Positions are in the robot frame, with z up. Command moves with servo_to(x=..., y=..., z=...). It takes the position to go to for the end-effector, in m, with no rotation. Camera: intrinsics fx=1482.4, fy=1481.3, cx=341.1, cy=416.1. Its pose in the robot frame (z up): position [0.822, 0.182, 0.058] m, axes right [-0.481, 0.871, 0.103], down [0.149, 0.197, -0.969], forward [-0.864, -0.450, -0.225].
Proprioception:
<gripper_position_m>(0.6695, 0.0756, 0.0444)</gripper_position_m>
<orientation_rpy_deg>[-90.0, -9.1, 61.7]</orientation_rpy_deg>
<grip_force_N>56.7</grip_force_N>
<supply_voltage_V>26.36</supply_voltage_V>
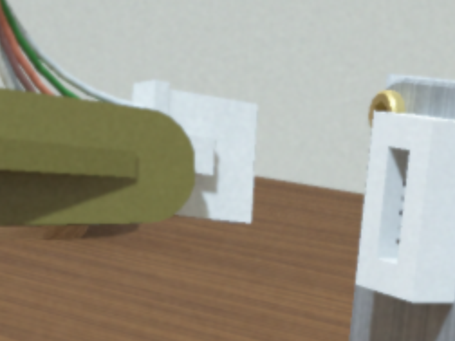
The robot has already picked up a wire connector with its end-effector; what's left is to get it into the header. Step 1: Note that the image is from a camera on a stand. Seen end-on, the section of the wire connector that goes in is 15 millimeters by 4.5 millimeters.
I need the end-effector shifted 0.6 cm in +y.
servo_to(x=0.6695, y=0.0816, z=0.0444)
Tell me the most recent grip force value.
56.7 N
